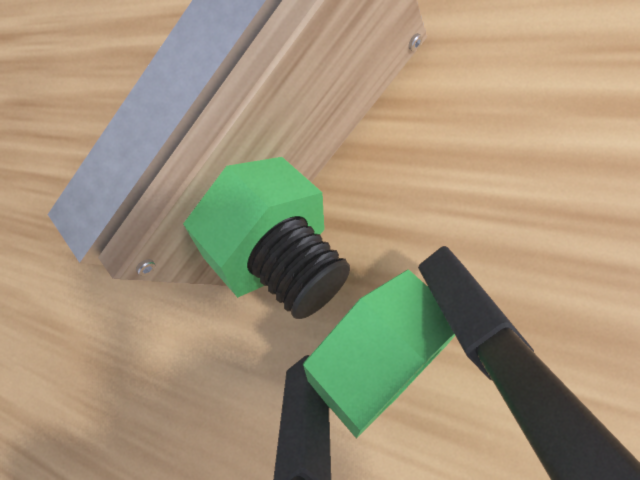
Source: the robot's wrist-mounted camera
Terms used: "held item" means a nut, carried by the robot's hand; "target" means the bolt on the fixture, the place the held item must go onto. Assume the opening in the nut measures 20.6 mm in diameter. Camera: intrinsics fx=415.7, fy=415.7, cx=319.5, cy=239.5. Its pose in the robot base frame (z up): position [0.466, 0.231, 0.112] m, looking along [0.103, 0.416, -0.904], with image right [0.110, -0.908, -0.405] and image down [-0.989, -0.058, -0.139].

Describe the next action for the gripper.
It's lined up and straight, so guide it straight on.
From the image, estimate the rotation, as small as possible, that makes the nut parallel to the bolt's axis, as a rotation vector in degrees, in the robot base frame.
[0, 0, 0]
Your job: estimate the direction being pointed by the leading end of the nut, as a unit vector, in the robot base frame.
[0.59, 0.80, 0.01]
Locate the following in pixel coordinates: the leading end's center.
(356, 327)
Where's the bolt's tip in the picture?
(323, 292)
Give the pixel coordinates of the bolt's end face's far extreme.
(330, 299)
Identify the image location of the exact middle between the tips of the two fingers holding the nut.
(370, 321)
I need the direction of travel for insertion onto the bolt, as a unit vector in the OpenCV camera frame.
[-0.66, -0.63, 0.40]
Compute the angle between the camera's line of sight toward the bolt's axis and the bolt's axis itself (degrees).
72°
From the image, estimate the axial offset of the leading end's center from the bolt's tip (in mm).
11.9 mm
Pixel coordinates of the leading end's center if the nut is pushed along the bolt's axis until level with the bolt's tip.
(322, 292)
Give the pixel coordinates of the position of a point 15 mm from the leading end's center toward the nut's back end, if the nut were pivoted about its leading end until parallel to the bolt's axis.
(403, 375)
